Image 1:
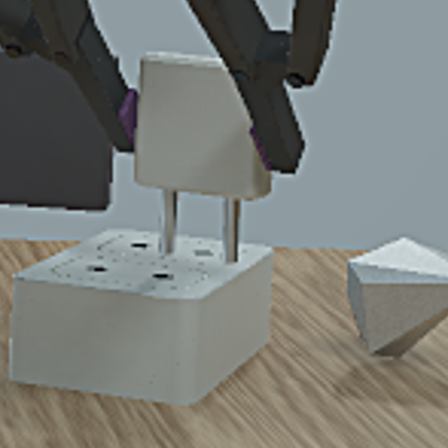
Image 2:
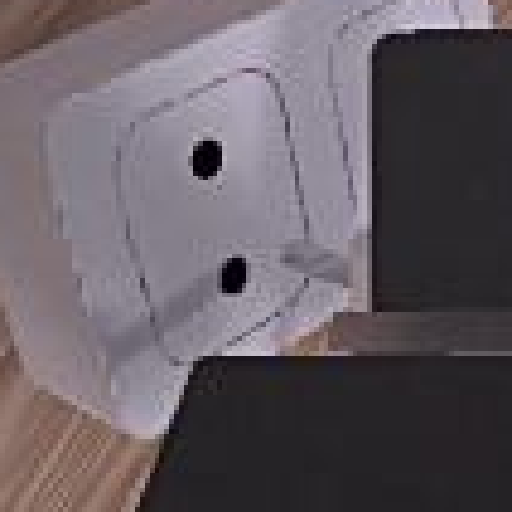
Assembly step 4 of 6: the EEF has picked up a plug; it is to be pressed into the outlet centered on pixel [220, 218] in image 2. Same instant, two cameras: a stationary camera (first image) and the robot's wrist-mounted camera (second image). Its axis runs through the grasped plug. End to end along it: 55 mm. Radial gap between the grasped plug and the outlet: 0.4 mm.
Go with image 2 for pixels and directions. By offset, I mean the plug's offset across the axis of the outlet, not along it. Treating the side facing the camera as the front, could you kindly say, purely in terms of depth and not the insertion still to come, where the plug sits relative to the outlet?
Behind it
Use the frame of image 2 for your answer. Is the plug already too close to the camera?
No
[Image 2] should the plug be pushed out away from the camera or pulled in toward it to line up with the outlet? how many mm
pulled in toward the camera, 15.4 mm
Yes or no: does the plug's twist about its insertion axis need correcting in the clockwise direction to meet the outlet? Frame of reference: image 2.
No
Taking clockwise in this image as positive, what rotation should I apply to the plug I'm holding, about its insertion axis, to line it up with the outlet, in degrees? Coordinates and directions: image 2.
-10°
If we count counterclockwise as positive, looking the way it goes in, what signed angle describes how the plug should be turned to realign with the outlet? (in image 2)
10°
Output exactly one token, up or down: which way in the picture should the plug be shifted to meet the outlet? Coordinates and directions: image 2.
up
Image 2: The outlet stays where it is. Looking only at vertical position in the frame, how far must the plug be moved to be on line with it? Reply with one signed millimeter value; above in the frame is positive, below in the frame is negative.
+9.8 mm
